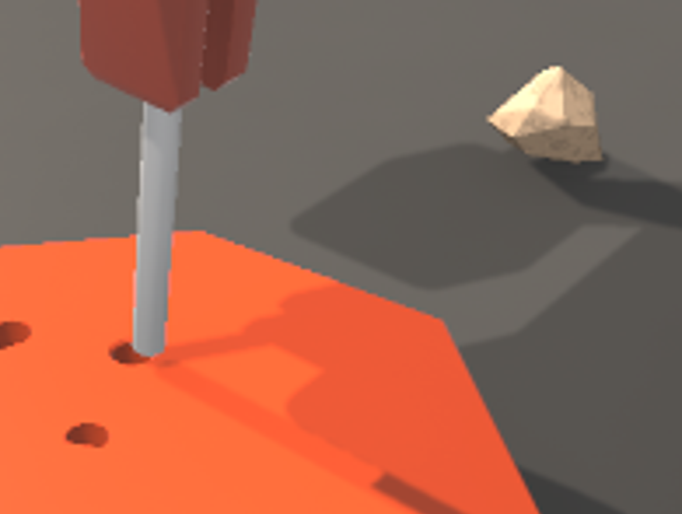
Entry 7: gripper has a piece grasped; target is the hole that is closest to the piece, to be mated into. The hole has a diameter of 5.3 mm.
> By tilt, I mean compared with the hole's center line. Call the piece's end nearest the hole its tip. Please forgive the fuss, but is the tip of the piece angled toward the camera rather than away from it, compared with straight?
No

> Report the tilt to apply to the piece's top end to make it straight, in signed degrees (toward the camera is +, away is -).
-3°

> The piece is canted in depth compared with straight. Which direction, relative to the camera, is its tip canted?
Away from the camera

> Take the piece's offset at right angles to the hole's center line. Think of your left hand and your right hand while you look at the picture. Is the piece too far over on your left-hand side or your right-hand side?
It's too far over on the right-hand side.

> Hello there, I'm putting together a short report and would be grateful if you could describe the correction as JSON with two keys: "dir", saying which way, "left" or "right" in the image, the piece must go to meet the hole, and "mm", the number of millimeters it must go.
{"dir": "left", "mm": 2}

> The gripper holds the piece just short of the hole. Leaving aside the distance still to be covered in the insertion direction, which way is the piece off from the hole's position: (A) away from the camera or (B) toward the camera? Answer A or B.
B

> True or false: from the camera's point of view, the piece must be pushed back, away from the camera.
True

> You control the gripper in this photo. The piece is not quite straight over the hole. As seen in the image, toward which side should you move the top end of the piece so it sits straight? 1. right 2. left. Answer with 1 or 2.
2

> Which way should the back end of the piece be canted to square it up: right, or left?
It should be canted left.

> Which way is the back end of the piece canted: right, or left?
It's canted right.
